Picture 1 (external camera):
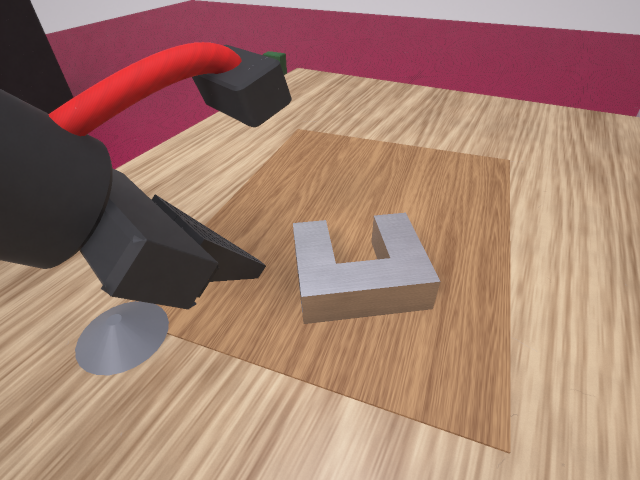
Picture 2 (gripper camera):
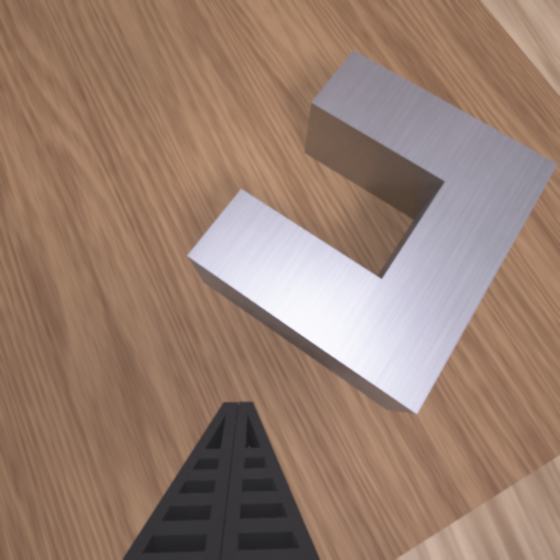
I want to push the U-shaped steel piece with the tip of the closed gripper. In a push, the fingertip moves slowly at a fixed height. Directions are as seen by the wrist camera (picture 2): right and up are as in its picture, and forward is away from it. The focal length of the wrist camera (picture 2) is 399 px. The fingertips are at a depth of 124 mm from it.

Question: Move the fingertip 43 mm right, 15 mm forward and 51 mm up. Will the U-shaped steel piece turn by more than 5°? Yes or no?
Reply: No
